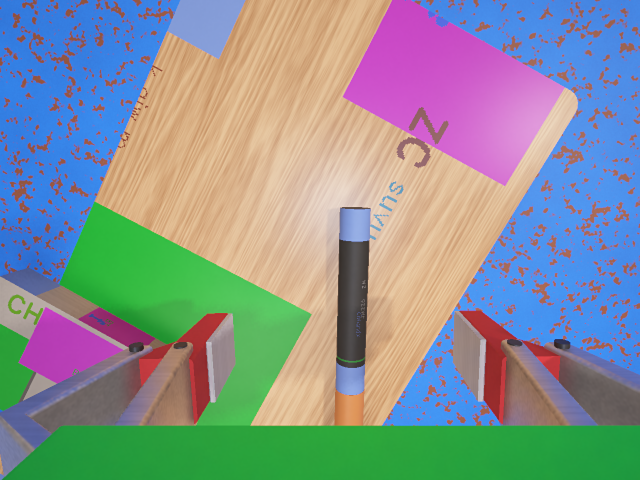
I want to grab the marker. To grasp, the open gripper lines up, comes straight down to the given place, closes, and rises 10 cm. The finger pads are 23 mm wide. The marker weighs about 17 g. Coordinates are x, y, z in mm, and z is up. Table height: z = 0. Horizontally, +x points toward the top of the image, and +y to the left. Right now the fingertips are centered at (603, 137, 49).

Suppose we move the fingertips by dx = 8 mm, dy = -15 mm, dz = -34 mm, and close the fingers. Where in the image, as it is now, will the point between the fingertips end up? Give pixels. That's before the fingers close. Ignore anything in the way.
(369, 297)

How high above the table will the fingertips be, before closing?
15 mm

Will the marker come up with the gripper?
No.
